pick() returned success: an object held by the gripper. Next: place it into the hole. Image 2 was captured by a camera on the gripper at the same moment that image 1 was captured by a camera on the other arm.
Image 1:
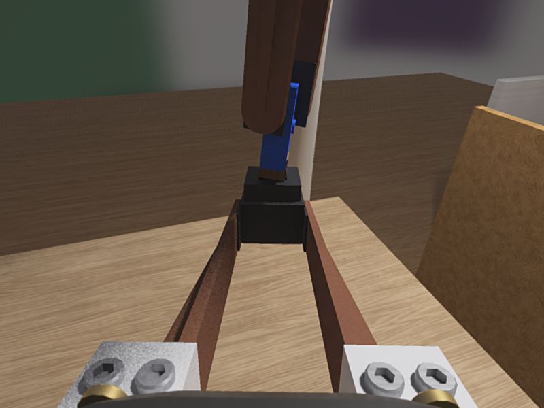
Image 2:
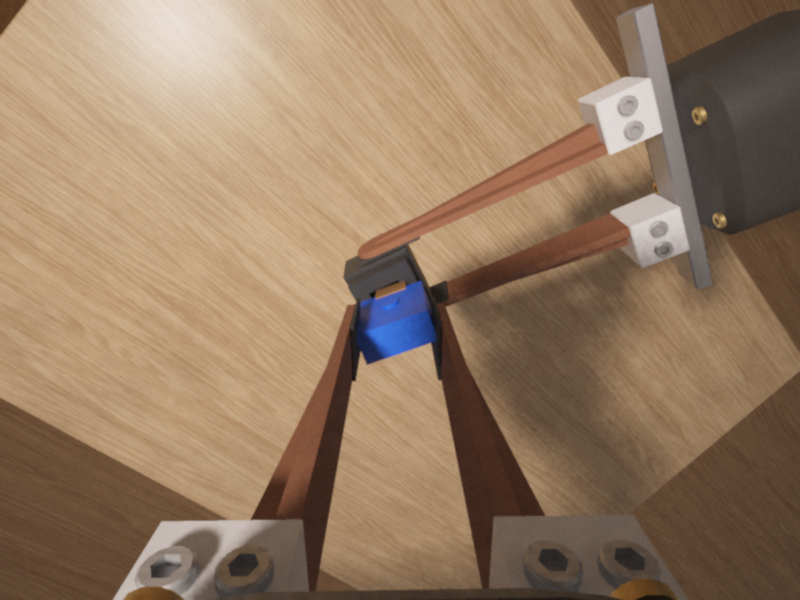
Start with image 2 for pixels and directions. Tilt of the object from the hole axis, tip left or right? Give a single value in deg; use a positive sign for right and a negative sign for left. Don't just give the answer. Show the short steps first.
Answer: Tip at [395, 298]
30 mm back along its center line: [396, 330]
If it were straight, that would be at [400, 339]
The difference has a component of 3.5 px left
At about 3.4 px/mm, that's 3.5 / 3.4 = 1.0 mm
Its rear end leans asin(1.0 / 30) = 2° that way, so its tip points right
Answer: 2

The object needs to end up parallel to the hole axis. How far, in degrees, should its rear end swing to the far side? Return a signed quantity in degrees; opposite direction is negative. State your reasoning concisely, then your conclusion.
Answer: If it were straight, the object would be seen about 24° from end-on
It's seen about 18° from end-on
Its rear end leans 24 - 18 = 6° to the near side, so its tip points to the far side
Answer: 6

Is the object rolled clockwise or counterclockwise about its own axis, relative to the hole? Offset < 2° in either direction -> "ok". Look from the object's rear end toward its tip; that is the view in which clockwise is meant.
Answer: Clockwise

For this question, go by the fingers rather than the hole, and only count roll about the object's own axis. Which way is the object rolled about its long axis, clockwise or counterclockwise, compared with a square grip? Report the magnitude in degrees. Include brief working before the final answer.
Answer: Across its tip, its midline runs from [382, 303] to [409, 293]
Square in the fingers, that would run from [381, 298] to [410, 298]
So it's rolled about 20° counterclockwise
Answer: Counterclockwise, 20°

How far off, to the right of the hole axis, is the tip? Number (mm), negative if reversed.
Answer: 1.9

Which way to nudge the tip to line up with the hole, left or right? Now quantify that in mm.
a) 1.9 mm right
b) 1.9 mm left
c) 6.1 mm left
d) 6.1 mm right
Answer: b

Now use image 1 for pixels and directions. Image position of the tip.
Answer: [272, 174]

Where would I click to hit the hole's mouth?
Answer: [272, 174]

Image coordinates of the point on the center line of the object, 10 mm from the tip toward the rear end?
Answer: [275, 151]

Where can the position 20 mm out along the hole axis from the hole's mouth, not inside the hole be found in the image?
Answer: [273, 127]

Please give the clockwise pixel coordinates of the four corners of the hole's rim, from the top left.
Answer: [259, 170], [286, 170], [287, 180], [258, 179]

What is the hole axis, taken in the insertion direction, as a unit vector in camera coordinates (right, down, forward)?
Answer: [-0.01, 0.90, 0.43]

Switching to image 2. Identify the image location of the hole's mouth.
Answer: [390, 300]

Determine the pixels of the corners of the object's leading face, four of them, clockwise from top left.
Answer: [377, 290], [404, 280], [414, 306], [387, 316]

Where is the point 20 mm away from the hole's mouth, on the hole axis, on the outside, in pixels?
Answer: [393, 325]

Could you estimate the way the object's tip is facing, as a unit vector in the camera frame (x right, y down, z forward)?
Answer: [-0.01, -0.31, 0.95]

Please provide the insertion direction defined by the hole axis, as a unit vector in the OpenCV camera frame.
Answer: [-0.06, -0.41, 0.91]

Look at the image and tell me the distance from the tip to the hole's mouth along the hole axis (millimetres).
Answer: 0.7 mm

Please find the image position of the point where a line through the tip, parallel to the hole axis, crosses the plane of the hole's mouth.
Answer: [395, 297]

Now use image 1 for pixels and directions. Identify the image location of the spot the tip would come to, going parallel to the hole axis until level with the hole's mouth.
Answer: [272, 176]
